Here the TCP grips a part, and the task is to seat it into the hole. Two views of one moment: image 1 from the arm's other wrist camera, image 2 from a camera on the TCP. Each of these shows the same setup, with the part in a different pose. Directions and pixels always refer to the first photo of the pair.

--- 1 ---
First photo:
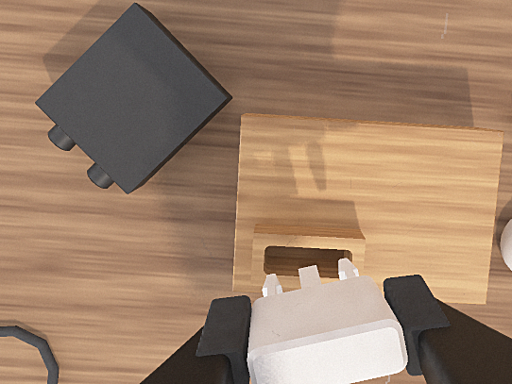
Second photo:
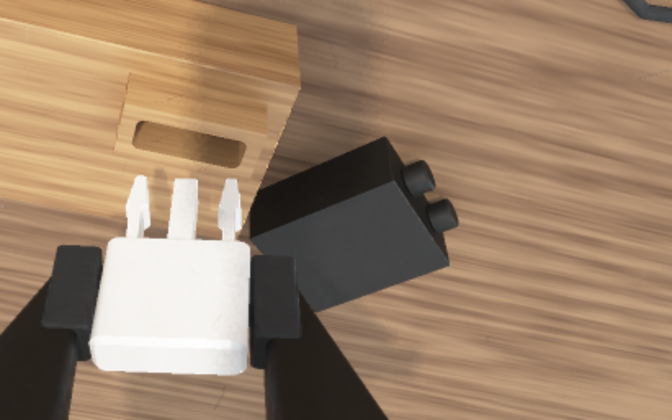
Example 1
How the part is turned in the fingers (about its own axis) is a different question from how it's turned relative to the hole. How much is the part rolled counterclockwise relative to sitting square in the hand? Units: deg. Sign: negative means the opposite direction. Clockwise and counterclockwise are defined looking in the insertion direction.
+5
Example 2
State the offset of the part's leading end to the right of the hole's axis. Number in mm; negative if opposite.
-0.2
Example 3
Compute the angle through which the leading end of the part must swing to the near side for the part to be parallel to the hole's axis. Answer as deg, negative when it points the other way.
0
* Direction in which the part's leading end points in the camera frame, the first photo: [-0.05, -0.10, 0.99]

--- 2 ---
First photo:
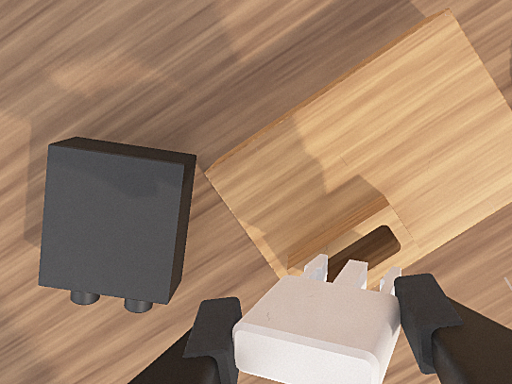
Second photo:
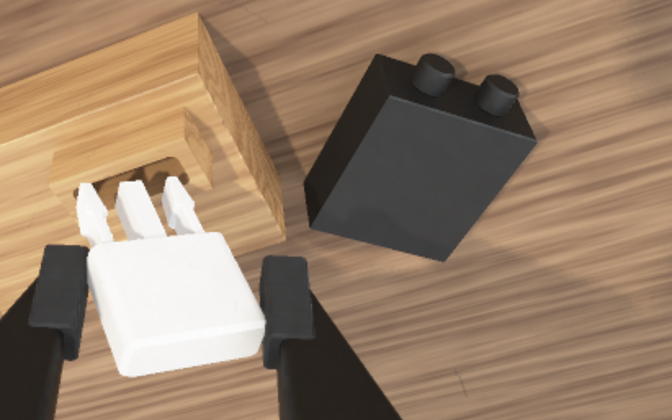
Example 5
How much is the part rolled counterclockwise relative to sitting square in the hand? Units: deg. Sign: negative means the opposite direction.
-10
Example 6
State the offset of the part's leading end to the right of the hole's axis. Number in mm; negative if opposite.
+0.2
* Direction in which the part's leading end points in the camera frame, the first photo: [0.36, -0.17, 0.92]

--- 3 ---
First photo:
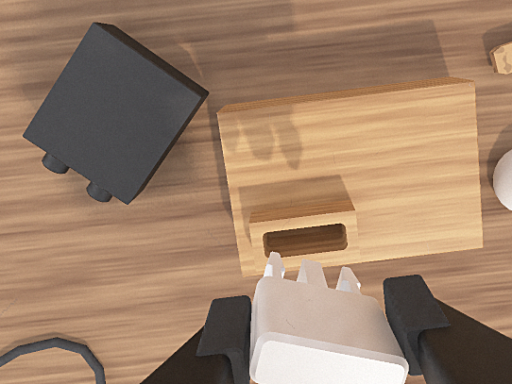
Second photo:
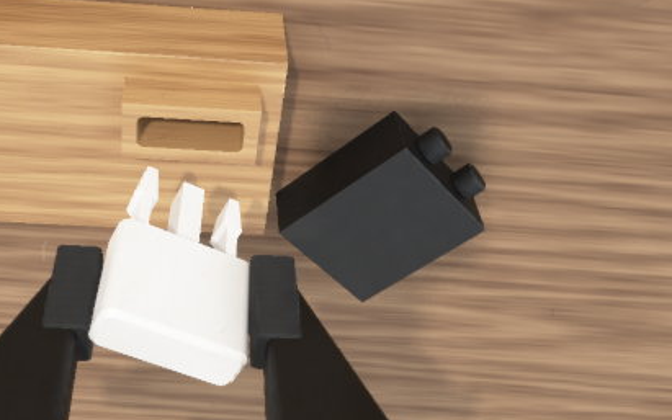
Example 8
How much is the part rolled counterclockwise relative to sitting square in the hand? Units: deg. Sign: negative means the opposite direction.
-21
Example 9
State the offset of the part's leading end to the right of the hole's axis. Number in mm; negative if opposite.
0.0
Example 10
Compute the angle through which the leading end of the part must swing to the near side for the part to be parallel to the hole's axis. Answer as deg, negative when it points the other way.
0
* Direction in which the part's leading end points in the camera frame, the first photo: [-0.06, -0.19, 0.98]

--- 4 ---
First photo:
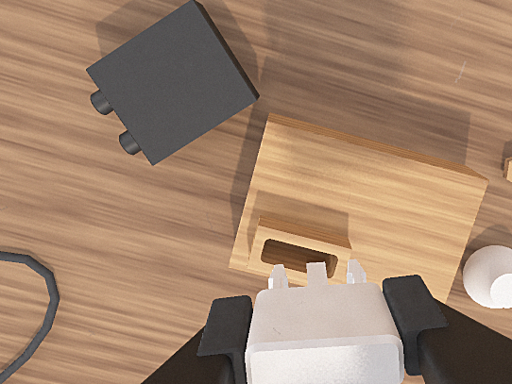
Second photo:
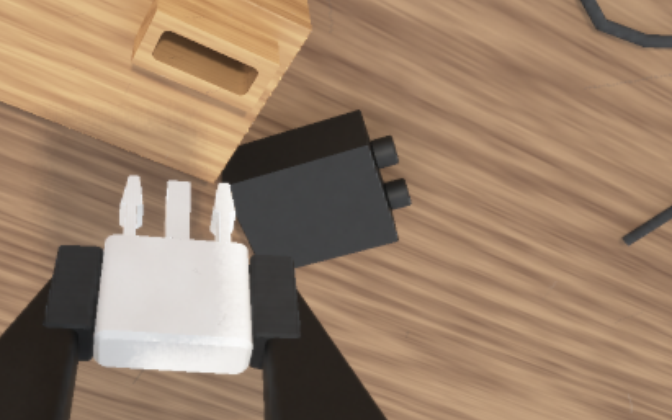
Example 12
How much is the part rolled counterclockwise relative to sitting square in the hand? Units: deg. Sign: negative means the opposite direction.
-3
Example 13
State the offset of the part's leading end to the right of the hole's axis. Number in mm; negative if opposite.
+4.3
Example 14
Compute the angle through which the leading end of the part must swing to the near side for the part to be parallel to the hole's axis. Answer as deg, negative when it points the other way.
+2
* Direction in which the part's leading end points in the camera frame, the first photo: [0.01, -0.15, 0.99]

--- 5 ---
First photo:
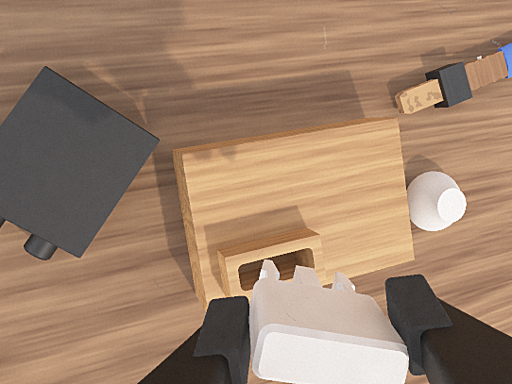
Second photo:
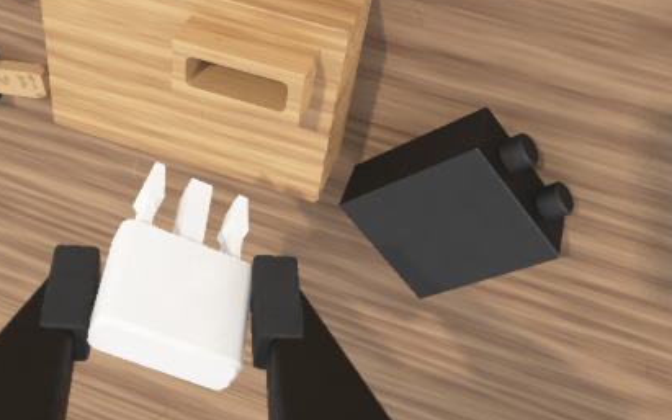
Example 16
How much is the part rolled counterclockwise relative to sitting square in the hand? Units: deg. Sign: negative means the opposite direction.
-19
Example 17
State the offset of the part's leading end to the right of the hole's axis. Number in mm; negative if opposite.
-3.6
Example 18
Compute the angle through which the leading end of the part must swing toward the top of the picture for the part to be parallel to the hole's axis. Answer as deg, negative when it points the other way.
-3
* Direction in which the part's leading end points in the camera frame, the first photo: [-0.11, -0.11, 0.99]
